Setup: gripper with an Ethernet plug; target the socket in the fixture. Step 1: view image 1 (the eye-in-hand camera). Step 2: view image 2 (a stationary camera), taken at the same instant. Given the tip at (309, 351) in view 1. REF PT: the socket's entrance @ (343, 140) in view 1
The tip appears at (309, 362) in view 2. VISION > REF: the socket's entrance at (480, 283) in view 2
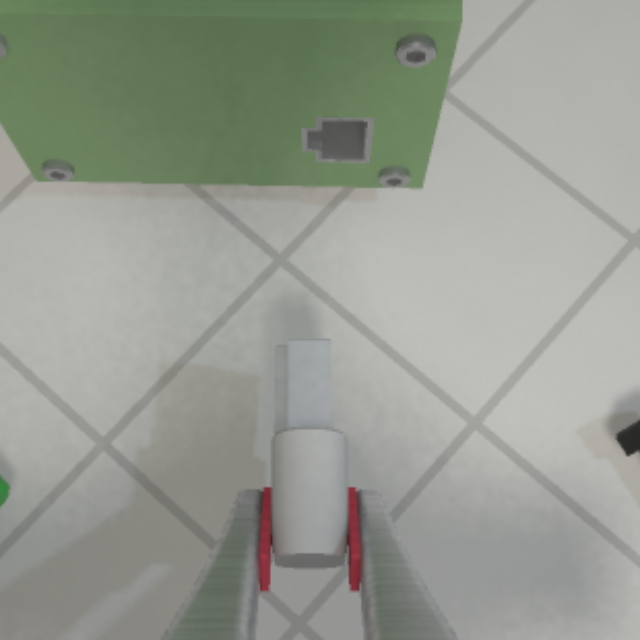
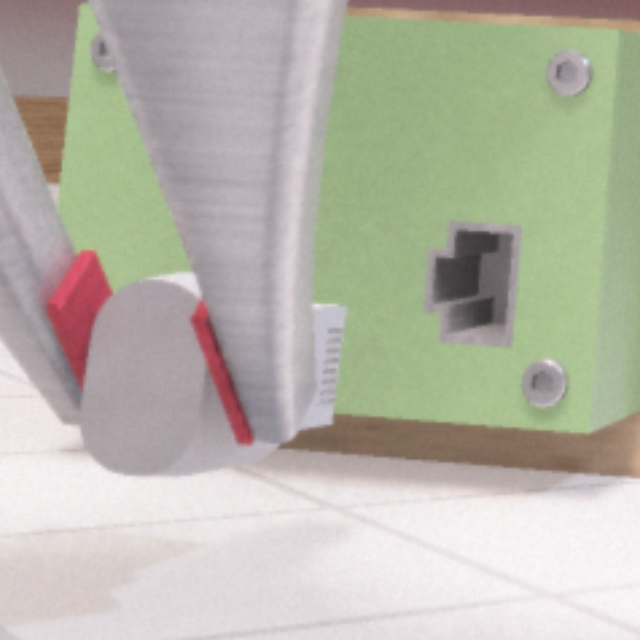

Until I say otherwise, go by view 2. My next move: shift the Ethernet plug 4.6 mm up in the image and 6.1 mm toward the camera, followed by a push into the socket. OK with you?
Not yet. Tilt the Ethernet plug's rear end 3° down in the image and 2° away from the camera, pivoting on its tip. Then make that move, and slide it straight in.
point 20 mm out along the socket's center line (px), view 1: (341, 255)
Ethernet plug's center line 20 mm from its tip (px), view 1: (309, 472)
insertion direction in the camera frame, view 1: [0.03, -0.97, 0.23]
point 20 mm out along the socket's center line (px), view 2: (413, 295)
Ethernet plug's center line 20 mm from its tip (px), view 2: (218, 370)
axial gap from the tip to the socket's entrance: 34.1 mm
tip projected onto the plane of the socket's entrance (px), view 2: (438, 332)
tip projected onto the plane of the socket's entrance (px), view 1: (314, 158)
